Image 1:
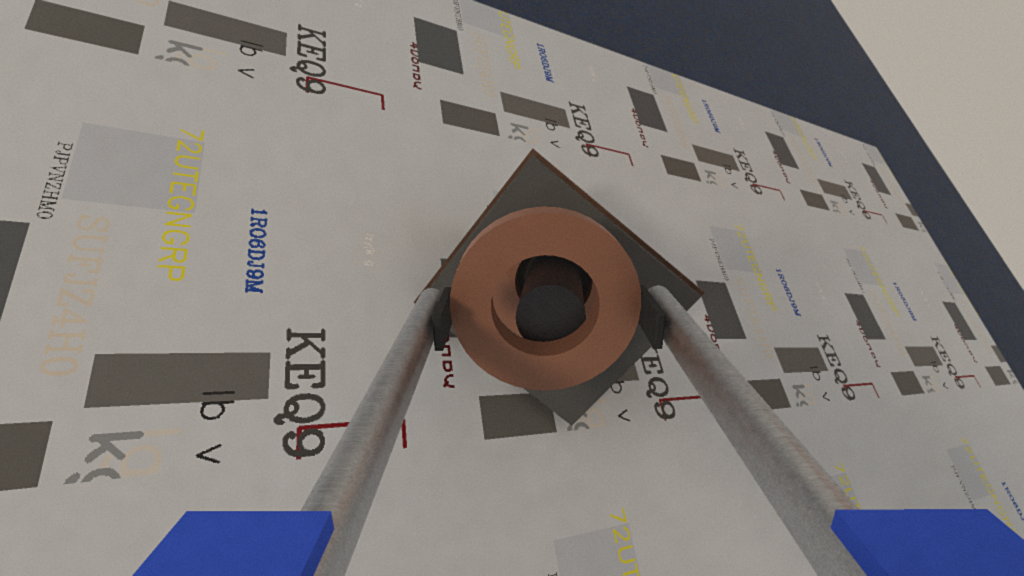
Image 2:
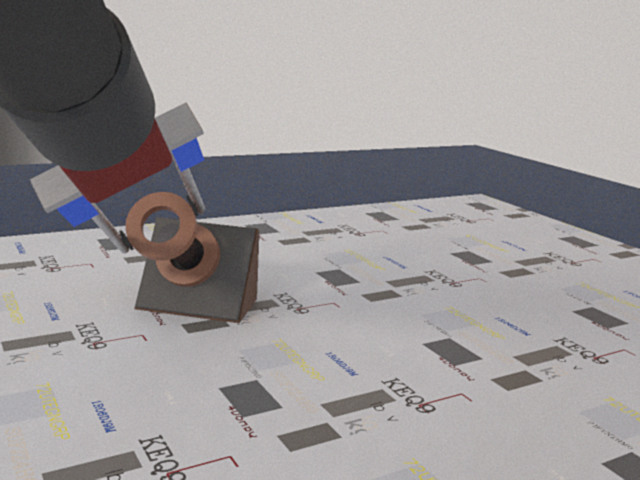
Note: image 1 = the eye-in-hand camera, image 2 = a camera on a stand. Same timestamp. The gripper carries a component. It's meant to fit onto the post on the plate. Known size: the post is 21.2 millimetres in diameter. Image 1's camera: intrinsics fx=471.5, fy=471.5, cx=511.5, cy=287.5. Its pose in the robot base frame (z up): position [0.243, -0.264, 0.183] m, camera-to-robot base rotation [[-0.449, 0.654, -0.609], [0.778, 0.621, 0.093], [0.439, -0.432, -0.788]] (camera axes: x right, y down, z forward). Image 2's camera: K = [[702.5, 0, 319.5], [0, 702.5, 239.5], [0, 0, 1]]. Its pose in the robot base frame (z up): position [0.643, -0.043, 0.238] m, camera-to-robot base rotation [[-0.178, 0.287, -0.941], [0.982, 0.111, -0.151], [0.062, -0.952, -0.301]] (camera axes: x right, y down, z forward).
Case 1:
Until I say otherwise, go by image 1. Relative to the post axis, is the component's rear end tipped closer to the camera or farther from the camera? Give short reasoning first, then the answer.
If it were straight, the component would be seen about 17° from end-on
It's seen about 21° from end-on
Its rear end leans 21 - 17 = 4° farther from the camera, so its leading end points closer to the camera
=> Farther
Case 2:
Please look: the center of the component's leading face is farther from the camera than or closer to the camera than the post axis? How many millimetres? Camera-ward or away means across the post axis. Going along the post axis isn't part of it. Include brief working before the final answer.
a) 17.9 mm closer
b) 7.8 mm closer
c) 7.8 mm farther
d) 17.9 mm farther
Image 1: leading end at (543, 295), post at (550, 318)
Image 2: leading end at (162, 228), post at (170, 236)
Let g be the gap along the axis, d the offset away from image 1's camera, and s the offset to the right in image 1
s ≈ -2.8 mm
In image 1 it looks -6.4 mm out along the axis: 0.34 g + 0.94 d + 0.03 s = -6.4
In image 2 it looks 8.8 mm out along the axis: 0.45 g - 0.85 d - 0.28 s = 8.8
Solving: g = 3.0 mm, d = -7.8 mm
=> b
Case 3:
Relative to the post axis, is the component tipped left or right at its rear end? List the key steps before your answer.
Leading end at (543, 295)
10 mm back along its center line: (545, 308)
If it were straight, that would be at (541, 306)
The difference has a component of 3.6 px right
At about 3.7 px/mm, that's 3.6 / 3.7 = 1.0 mm
Its rear end leans asin(1.0 / 10) = 6° that way, so its leading end points left
=> Right
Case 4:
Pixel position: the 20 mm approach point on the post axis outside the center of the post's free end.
(548, 344)
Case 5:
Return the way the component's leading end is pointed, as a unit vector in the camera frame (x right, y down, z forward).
[0.01, -0.34, 0.94]
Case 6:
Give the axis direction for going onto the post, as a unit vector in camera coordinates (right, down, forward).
[0.10, -0.27, 0.96]
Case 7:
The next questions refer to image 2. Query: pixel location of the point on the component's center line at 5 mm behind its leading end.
(161, 225)
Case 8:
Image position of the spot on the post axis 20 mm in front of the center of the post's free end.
(162, 227)
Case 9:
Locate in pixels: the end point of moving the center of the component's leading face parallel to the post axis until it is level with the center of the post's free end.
(164, 229)
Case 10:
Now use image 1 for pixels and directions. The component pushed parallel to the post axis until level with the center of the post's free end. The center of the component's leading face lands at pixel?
(543, 292)
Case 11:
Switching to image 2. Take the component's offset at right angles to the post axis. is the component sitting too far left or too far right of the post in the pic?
too far left
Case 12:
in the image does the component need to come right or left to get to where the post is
right
